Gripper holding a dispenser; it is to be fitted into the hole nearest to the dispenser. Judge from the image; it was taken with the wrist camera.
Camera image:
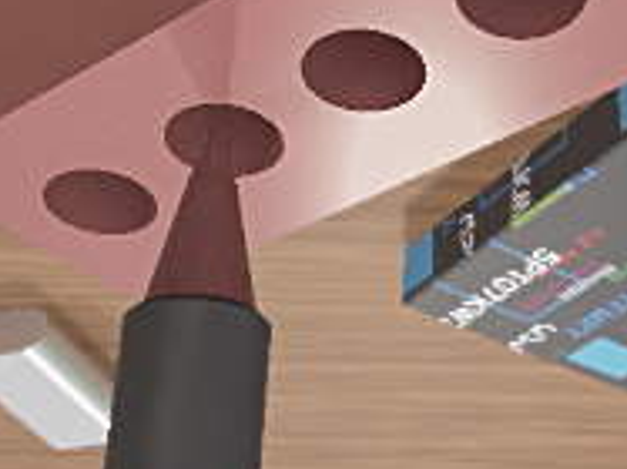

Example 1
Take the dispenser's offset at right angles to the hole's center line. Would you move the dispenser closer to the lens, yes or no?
No
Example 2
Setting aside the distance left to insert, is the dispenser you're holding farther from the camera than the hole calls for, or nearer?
Nearer
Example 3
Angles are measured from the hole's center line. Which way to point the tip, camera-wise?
Away from the camera.
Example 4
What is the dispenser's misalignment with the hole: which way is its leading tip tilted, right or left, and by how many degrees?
Left, 2 degrees
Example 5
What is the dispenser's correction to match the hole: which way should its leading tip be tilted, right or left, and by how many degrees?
Right, 2 degrees
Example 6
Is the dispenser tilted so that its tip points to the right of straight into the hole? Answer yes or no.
no
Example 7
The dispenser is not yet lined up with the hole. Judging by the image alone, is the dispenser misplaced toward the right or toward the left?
Toward the left
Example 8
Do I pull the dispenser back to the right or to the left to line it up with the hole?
right
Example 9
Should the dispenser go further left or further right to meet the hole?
right
